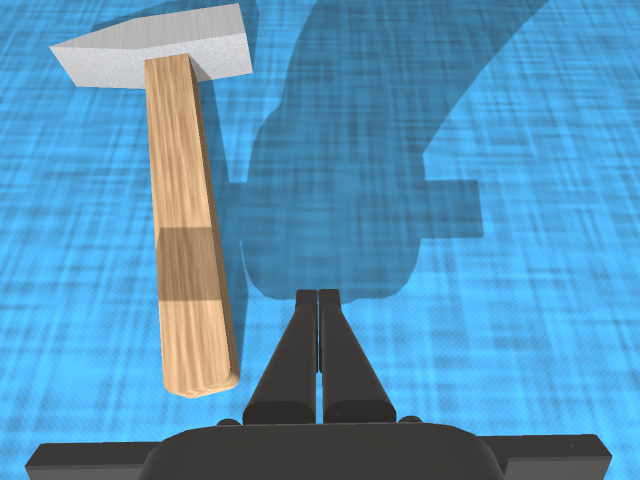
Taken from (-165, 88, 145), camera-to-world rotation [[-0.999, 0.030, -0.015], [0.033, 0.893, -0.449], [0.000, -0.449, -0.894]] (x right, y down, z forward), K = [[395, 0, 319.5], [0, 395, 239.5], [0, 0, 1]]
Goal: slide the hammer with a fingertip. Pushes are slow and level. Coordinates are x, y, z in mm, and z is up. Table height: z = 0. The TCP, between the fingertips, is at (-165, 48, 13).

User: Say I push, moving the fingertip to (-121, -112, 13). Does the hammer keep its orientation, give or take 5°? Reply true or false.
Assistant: false
